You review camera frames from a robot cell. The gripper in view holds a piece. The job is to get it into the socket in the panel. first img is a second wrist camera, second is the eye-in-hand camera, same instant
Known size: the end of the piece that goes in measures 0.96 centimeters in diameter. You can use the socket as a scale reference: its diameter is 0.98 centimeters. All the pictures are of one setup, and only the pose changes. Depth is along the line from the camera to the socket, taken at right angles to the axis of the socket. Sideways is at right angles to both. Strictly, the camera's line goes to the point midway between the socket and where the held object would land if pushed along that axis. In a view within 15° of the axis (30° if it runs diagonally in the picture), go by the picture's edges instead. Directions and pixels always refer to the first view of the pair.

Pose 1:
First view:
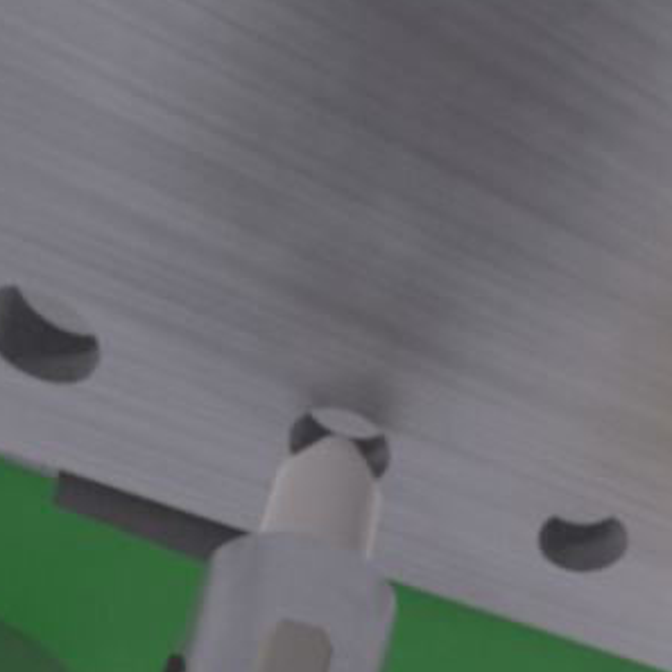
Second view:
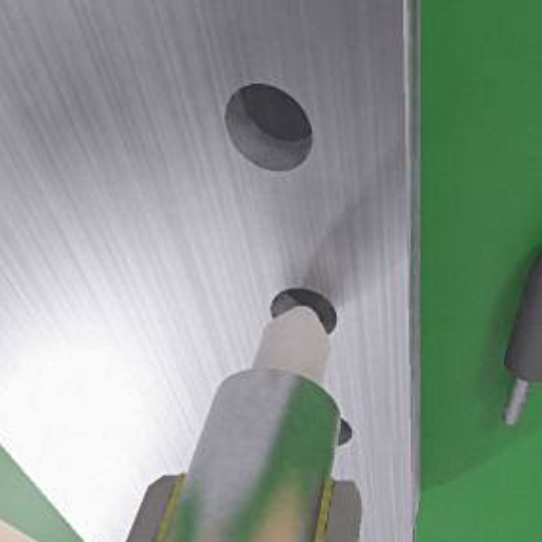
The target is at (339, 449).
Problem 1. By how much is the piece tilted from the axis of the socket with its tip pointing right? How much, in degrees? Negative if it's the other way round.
0
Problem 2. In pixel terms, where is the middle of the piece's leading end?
(339, 451)
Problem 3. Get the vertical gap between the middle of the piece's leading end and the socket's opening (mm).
0.3

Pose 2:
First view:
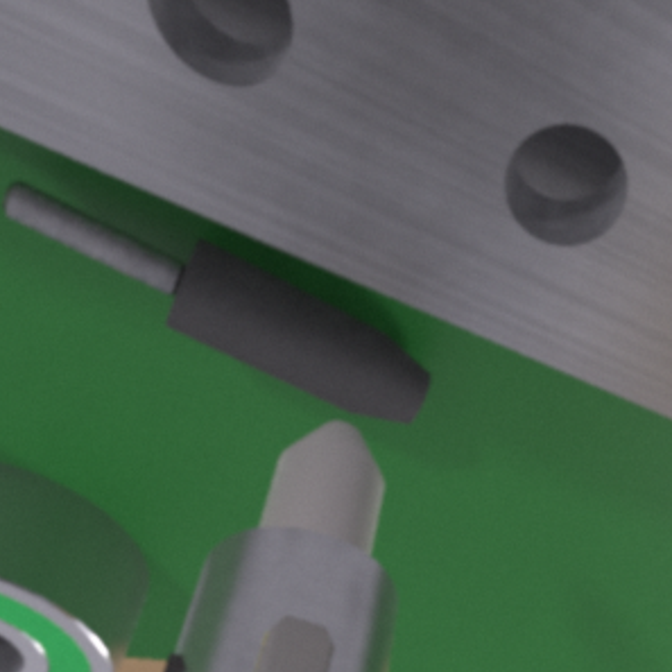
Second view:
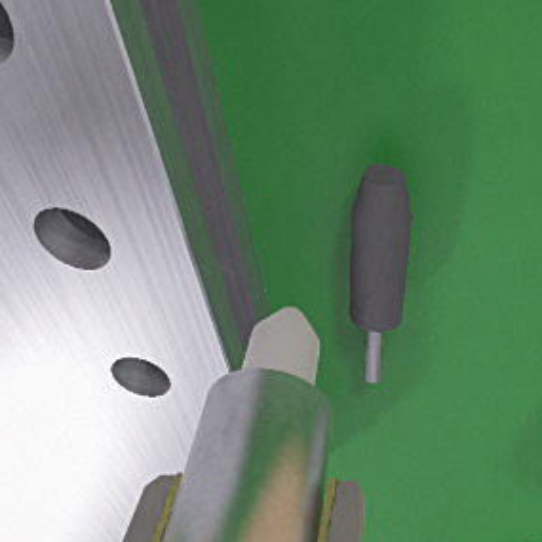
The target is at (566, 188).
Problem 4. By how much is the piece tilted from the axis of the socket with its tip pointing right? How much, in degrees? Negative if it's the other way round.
1
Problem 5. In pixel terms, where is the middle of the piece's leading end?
(341, 437)
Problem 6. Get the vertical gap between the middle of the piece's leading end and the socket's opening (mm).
4.0
